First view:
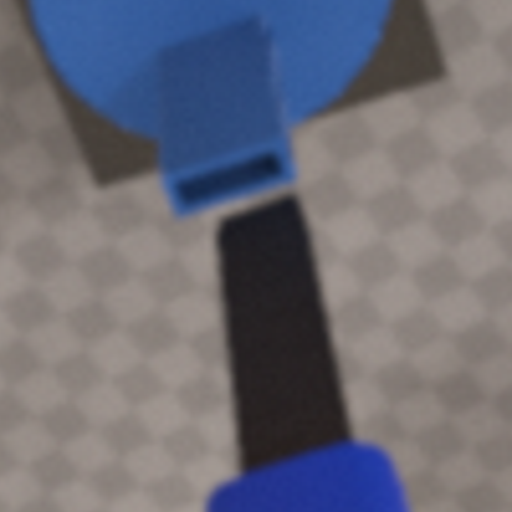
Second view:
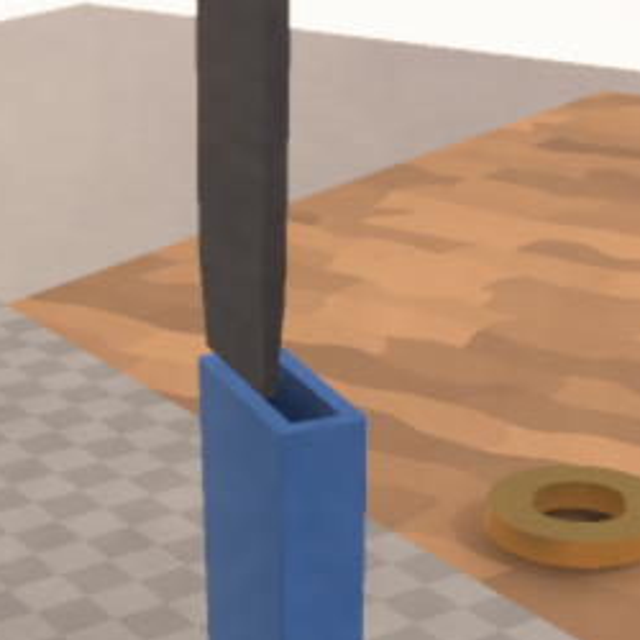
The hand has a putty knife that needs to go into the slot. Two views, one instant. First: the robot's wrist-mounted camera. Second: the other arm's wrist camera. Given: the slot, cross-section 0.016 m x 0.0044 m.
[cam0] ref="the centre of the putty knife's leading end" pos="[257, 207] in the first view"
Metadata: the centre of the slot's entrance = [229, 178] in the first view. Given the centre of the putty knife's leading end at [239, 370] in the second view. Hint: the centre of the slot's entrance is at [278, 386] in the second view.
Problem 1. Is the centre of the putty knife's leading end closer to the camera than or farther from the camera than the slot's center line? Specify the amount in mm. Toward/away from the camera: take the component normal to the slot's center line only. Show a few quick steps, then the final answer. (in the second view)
The second view: tip at [239, 370], slot at [278, 386]
The first view: tip at [257, 207], slot at [229, 178]
Let g be the gap along the axis, d the offset away from the second view's camera, and s the offset to the right in the second view
s ≈ -3.1 mm
In the second view it looks 1.3 mm out along the axis: 0.94 g + 0.35 d = 1.3
In the first view it looks 3.8 mm across the axis (right is positive): -0.99 d + 0.12 s = 3.8
Solving: g = 3.0 mm, d = -4.2 mm
Answer: 4.2 mm closer
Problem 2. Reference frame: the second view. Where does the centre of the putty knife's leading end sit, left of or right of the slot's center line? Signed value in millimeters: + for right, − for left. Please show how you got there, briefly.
Tip at [239, 370], slot at [278, 386]
Gap along the axis ≈ 3.0 mm
Pushed straight in, it lands at [240, 405]
Its miss has a component of 38.2 px left
Scale that way ≈ 12.28 px/mm
Offset = 38.2 / 12.28 = 3.1 mm
Answer: -3.1
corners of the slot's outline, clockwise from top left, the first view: [173, 183], [275, 150], [284, 174], [183, 207]
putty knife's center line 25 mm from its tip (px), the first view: [271, 296]
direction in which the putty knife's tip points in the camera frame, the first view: [0.00, -0.43, 0.90]
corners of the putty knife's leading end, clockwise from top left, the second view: [206, 345], [217, 344], [275, 397], [264, 399]
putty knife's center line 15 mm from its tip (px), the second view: [240, 179]
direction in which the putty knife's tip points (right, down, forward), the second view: [0.00, 0.84, 0.54]
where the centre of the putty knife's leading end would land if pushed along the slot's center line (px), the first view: [256, 197]
